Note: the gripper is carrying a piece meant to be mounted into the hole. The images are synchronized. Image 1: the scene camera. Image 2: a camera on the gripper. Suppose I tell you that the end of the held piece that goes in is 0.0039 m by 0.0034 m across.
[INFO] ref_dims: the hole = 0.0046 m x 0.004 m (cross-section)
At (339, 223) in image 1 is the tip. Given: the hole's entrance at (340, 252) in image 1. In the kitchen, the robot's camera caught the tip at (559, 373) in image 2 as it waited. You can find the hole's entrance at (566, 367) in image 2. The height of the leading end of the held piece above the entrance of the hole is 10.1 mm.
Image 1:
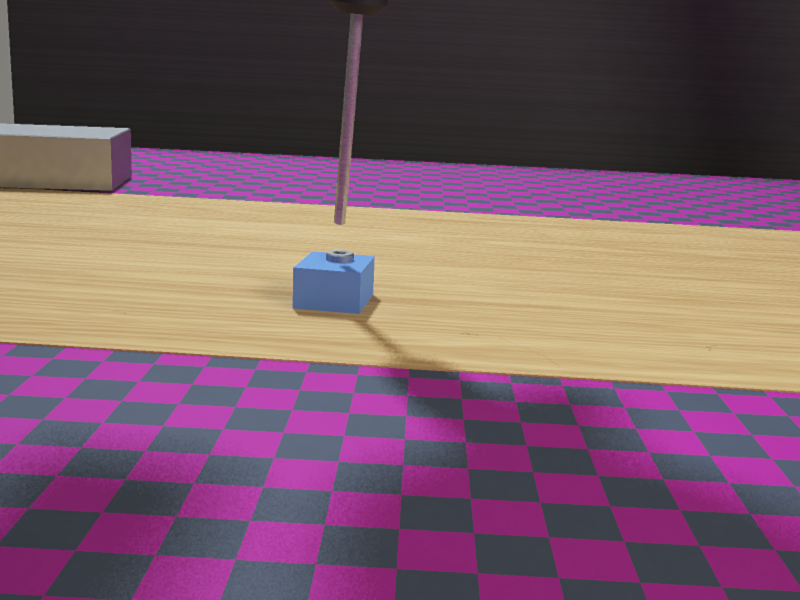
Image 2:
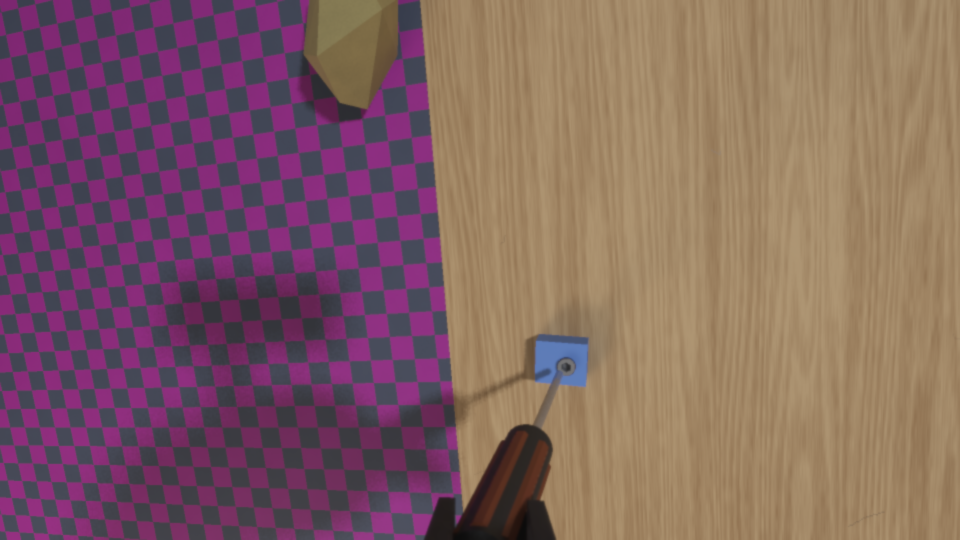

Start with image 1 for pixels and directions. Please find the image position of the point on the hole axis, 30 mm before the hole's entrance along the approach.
(342, 162)
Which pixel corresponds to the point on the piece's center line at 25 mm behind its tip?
(345, 147)
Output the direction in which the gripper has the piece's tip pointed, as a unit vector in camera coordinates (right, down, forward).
[-0.10, 0.94, 0.33]
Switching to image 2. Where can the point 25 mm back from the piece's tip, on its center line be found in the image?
(550, 395)
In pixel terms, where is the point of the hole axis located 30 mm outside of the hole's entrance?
(560, 388)
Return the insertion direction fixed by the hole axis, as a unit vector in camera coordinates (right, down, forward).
[0.23, -0.15, 0.96]
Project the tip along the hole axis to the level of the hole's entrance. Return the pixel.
(561, 367)
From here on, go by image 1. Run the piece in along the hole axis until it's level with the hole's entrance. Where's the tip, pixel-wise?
(338, 253)
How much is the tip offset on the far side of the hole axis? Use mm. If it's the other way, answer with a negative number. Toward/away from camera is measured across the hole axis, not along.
-2.2
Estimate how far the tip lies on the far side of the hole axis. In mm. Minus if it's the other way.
-2.2
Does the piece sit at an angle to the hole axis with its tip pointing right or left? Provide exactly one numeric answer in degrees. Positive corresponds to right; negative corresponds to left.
-3
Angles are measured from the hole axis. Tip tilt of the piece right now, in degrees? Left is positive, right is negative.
+3°
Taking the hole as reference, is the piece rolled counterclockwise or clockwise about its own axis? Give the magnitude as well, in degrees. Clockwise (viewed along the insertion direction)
Unclear from this view: probably between 3° clockwise and 27° counterclockwise. I'd look again from closer, or from another side.
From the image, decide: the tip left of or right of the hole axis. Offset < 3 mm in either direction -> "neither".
neither
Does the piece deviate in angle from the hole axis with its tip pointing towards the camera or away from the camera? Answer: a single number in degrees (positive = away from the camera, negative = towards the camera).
4
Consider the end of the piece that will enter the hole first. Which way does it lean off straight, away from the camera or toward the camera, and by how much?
Away from the camera, 4°
